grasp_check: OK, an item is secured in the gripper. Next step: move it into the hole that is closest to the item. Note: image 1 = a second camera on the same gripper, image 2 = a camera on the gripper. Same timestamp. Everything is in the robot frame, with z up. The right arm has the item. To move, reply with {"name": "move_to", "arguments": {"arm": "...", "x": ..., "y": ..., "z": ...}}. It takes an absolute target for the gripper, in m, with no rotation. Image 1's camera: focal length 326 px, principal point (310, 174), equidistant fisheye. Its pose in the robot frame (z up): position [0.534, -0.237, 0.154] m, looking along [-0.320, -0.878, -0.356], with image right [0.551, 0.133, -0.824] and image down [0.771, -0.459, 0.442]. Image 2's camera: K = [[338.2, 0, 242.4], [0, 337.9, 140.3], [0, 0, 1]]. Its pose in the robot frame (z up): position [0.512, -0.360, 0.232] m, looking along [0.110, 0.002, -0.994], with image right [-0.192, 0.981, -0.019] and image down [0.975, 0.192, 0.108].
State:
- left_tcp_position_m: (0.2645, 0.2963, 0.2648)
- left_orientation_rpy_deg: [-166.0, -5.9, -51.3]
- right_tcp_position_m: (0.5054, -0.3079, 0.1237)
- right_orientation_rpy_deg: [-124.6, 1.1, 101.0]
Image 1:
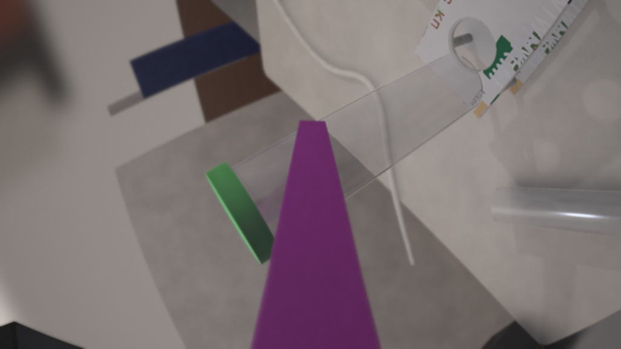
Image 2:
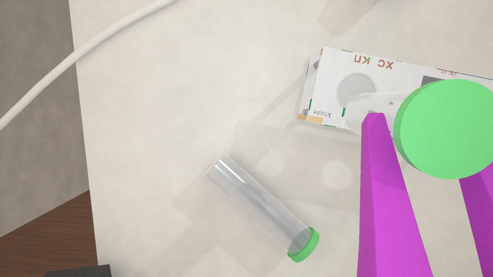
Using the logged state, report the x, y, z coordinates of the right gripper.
(0.5054, -0.3079, 0.1237)
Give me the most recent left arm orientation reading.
[-166.0, -5.9, -51.3]
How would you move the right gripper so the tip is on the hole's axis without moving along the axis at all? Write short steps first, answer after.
Now at (0.5054, -0.3079, 0.1237)
Move by (-0.0111, 0.0007, 0.0000)
x: 0.5054 - 0.0111 = 0.4943
y: -0.3079 + 0.0007 = -0.3072
z: 0.1237 + 0.0000 = 0.1237
Final answer: {"name": "move_to", "arguments": {"arm": "right", "x": 0.4943, "y": -0.3072, "z": 0.1237}}
